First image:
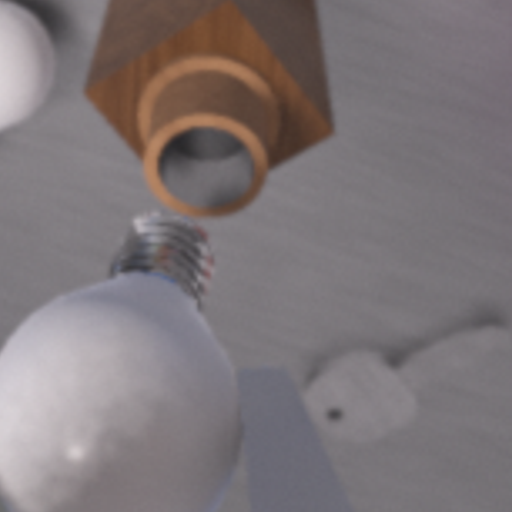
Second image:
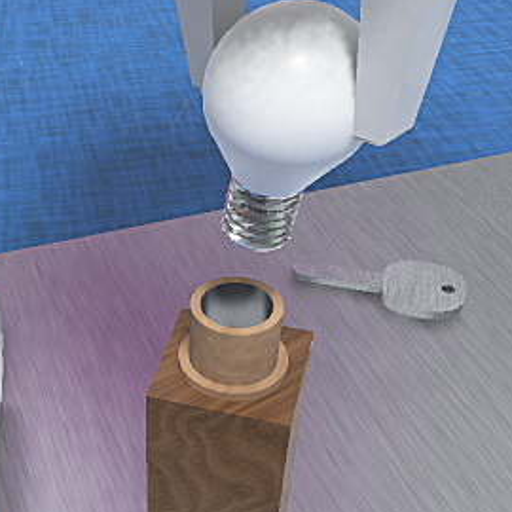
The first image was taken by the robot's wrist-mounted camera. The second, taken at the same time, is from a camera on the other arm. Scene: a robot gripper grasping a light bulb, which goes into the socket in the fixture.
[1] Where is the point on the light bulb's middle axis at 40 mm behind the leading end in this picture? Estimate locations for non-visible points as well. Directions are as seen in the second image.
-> x=311, y=12

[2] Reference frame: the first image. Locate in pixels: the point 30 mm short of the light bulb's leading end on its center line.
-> x=105, y=439

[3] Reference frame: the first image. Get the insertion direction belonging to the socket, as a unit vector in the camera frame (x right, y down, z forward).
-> [0.09, -0.41, 0.91]

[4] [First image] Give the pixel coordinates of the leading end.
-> x=169, y=248

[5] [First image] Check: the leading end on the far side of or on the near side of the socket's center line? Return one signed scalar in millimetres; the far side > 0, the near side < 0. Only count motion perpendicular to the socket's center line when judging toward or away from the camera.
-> -0.5

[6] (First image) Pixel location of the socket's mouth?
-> x=205, y=167

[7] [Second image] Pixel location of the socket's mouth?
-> x=236, y=304

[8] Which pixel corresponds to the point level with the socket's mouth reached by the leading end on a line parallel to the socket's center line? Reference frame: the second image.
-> x=247, y=316

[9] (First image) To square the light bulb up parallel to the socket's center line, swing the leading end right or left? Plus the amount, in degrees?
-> left, 8°

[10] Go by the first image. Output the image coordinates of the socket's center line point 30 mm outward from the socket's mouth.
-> x=196, y=312

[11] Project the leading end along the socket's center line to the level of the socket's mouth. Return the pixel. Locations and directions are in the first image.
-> x=178, y=162

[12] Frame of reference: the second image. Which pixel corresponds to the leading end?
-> x=255, y=229

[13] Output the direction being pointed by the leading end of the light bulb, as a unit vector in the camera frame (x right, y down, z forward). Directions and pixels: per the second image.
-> [-0.02, 0.68, 0.73]

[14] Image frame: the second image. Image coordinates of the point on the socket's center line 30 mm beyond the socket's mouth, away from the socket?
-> x=247, y=165

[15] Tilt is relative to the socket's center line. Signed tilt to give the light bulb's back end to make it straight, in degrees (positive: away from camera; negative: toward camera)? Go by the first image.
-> -2°

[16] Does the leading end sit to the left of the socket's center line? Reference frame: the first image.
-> yes

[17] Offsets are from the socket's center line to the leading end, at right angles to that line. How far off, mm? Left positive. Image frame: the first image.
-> 3.7 mm
